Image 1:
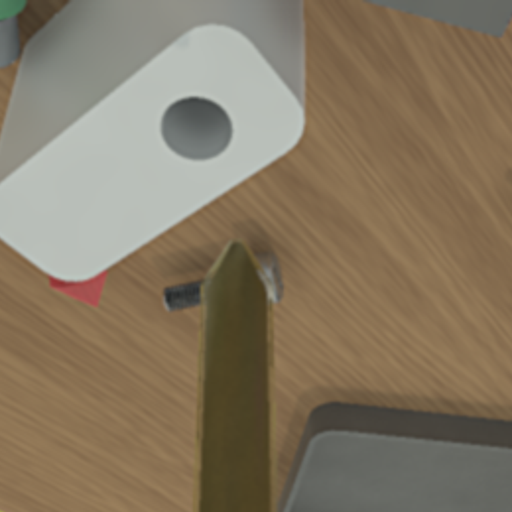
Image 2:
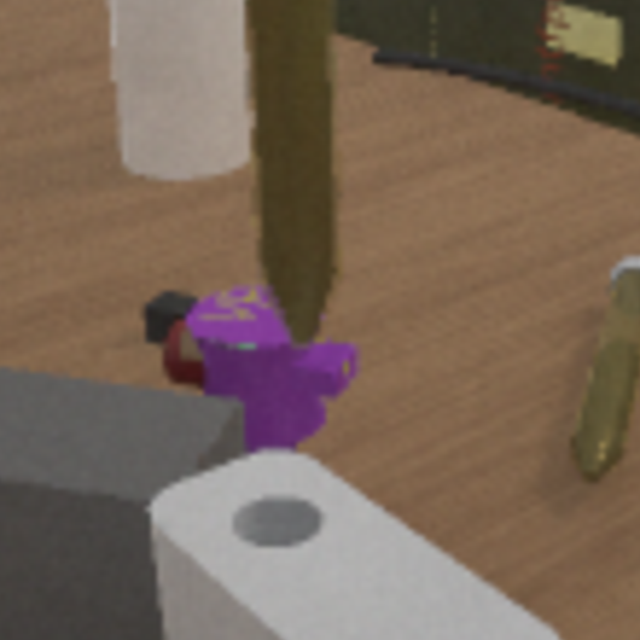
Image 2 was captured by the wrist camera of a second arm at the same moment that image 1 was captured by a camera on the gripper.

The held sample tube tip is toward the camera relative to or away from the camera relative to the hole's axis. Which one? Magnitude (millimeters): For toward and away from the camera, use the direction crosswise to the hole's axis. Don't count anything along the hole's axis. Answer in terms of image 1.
4 mm away
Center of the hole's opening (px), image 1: [196, 129]
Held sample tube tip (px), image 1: [237, 244]
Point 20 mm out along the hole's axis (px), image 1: [189, 203]
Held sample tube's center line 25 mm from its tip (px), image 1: [236, 354]
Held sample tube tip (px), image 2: [303, 345]
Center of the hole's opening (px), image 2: [277, 521]
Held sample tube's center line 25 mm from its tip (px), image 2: [296, 184]
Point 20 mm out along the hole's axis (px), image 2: [270, 406]
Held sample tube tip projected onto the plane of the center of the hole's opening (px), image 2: [310, 490]
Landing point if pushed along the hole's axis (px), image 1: [241, 150]
